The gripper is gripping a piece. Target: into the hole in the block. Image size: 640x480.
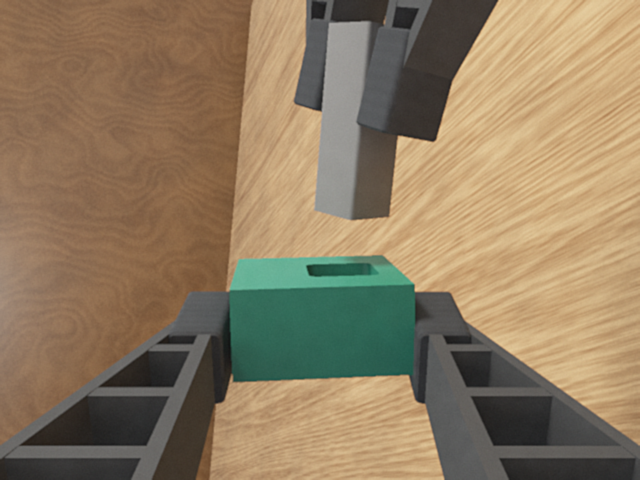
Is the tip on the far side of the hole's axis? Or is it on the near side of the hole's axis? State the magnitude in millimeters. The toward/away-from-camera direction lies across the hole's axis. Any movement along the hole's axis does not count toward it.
far side, 10.0 mm
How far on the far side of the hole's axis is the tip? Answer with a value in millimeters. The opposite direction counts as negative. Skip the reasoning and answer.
10.0
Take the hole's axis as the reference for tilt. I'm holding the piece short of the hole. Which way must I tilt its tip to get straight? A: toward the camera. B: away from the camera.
A
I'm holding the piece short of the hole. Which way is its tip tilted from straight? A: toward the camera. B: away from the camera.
B
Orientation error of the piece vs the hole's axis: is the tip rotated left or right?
left
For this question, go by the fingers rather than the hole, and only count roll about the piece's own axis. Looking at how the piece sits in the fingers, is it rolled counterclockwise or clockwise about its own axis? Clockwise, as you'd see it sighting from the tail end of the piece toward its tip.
counterclockwise
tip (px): [351, 213]
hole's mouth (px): [341, 269]
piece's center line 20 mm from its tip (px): [360, 122]
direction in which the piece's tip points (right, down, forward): [-0.08, 0.97, 0.22]
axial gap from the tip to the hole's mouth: 10.8 mm
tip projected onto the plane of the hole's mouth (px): [352, 261]
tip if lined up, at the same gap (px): [340, 218]
